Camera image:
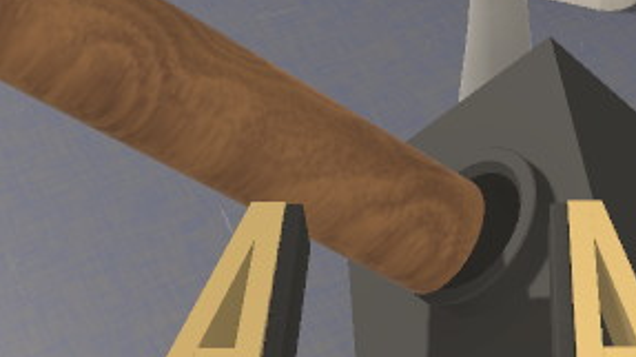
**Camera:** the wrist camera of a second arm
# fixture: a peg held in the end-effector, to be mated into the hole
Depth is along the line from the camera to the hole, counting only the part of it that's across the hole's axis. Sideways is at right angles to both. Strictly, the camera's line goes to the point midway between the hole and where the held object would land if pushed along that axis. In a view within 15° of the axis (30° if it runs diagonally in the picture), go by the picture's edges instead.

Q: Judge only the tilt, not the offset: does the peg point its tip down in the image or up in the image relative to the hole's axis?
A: up
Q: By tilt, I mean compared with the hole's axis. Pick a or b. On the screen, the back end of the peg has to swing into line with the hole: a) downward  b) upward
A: b
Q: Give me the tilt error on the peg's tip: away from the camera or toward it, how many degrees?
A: Toward the camera, 6°
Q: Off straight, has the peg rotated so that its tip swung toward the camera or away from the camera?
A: Toward the camera
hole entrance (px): [466, 223]
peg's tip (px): [441, 236]
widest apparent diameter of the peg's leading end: 124 px
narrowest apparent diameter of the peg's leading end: 64 px
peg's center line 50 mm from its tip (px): [254, 132]
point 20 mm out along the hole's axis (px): [404, 182]
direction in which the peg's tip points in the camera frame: [0.73, 0.43, 0.54]
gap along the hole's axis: 3.4 mm
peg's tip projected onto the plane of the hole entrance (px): [451, 243]
